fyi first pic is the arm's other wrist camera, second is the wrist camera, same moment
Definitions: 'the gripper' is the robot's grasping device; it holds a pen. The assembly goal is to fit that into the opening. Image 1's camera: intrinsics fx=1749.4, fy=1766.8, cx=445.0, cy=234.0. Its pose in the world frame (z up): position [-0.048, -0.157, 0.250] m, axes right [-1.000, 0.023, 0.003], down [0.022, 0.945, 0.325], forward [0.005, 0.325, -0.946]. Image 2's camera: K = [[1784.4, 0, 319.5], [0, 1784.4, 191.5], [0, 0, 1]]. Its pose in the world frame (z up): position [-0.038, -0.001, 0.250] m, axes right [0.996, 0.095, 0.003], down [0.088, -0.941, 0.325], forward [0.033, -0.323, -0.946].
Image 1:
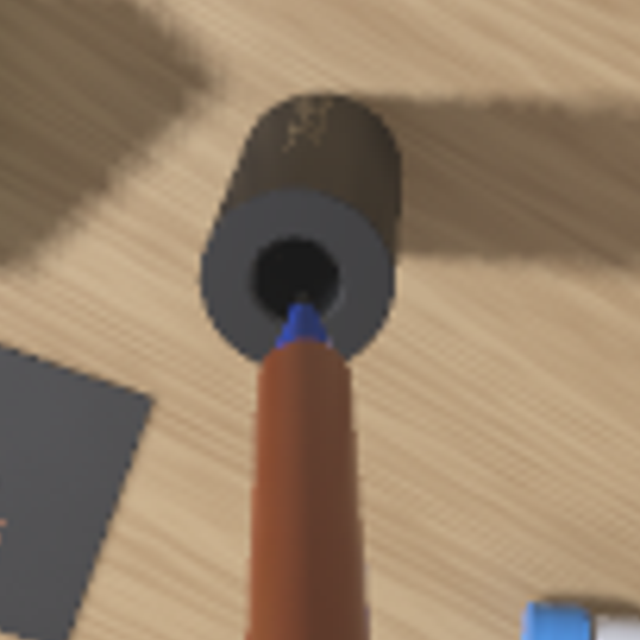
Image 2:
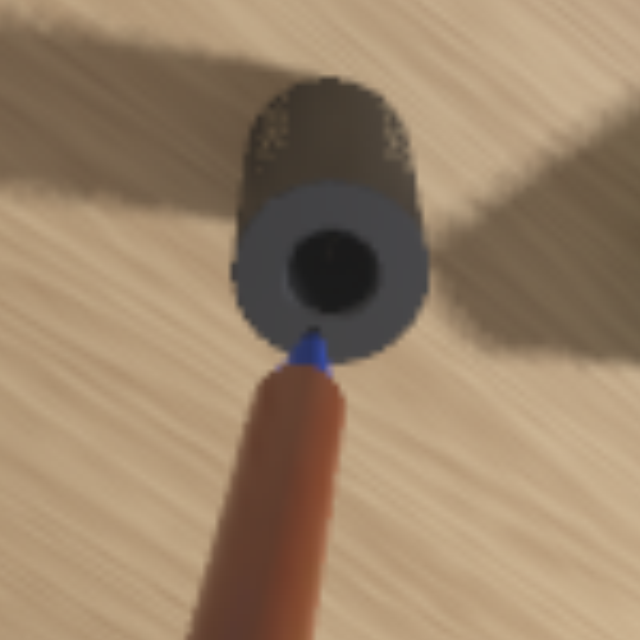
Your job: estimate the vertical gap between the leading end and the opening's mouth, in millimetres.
11
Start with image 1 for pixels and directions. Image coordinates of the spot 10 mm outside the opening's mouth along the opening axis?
(290, 313)
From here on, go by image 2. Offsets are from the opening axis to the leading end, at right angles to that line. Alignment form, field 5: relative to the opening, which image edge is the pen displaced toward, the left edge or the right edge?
Left edge
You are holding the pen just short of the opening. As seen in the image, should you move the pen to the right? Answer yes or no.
Yes
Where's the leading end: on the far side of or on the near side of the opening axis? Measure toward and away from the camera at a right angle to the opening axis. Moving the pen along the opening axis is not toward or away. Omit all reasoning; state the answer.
far side
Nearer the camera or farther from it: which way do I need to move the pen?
Nearer the camera.
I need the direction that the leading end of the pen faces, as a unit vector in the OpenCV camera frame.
[0.07, -0.28, 0.96]
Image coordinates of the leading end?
(314, 329)
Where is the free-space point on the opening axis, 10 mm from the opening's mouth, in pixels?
(331, 306)
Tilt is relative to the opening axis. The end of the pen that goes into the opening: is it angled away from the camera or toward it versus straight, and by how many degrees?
Away from the camera, 3°
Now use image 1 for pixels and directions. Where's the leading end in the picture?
(303, 295)
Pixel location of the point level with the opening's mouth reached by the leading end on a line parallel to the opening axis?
(310, 263)
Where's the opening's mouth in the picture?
(297, 283)
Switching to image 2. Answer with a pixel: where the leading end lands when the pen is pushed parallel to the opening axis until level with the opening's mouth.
(314, 293)
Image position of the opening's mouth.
(330, 275)
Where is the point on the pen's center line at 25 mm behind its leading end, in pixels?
(296, 414)
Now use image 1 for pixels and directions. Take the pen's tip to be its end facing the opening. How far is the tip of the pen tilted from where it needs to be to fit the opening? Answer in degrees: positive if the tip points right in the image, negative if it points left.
-5°
